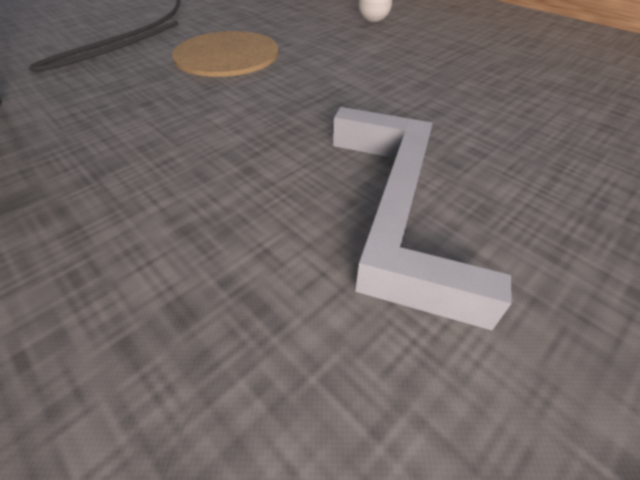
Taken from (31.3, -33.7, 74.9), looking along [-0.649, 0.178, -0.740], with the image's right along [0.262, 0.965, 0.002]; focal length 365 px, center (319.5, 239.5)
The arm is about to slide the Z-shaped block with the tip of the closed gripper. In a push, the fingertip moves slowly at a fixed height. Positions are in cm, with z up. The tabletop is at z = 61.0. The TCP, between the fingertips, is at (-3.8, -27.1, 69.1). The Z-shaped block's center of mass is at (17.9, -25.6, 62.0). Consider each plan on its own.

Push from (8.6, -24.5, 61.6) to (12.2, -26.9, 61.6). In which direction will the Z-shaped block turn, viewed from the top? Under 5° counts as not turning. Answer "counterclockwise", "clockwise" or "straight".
counterclockwise

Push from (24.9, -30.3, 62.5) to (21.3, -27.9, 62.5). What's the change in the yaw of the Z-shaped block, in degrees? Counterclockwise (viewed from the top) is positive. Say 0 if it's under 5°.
0

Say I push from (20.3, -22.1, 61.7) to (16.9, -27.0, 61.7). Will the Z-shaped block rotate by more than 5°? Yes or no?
No

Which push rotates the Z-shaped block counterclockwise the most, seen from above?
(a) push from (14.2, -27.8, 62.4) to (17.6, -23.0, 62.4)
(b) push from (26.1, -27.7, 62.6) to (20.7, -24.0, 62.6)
(b)

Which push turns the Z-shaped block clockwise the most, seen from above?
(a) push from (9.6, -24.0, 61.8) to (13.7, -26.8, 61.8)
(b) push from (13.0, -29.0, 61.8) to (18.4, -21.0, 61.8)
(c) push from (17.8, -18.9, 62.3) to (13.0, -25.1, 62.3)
(b)
